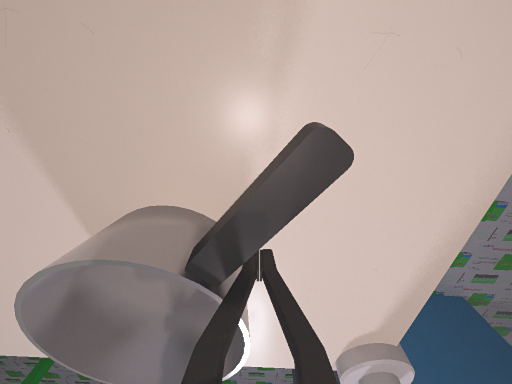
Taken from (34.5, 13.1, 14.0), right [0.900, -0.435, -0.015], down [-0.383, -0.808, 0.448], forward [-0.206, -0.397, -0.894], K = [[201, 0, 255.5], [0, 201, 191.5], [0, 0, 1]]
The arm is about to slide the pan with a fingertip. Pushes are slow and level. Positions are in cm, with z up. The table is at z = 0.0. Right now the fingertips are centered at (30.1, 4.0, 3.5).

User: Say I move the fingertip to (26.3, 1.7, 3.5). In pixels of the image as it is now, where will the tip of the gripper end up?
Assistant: (227, 289)

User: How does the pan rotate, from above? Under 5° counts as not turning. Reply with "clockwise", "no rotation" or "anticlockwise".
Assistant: clockwise

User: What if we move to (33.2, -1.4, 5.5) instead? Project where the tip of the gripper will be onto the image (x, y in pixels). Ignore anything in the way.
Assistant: (333, 316)

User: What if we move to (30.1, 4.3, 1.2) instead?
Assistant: (257, 230)

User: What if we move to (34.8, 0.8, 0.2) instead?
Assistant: (324, 235)

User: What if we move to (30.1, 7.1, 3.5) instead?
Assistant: (237, 220)

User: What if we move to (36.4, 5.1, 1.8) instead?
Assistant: (334, 196)
